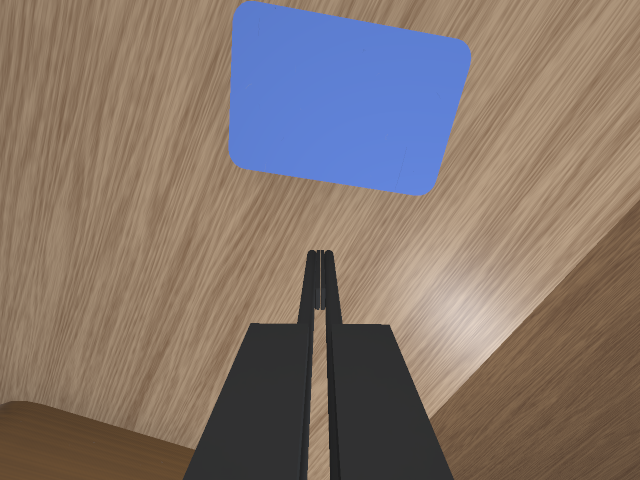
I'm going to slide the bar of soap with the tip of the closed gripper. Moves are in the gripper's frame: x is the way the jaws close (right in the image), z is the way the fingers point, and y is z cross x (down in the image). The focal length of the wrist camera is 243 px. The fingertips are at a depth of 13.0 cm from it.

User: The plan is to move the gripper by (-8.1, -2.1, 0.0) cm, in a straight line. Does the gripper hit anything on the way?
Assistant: No.

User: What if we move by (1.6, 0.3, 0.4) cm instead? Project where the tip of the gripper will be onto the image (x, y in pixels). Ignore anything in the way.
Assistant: (349, 260)

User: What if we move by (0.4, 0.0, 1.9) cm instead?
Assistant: (326, 246)

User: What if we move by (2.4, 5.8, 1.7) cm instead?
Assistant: (355, 328)

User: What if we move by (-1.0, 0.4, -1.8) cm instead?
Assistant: (299, 280)
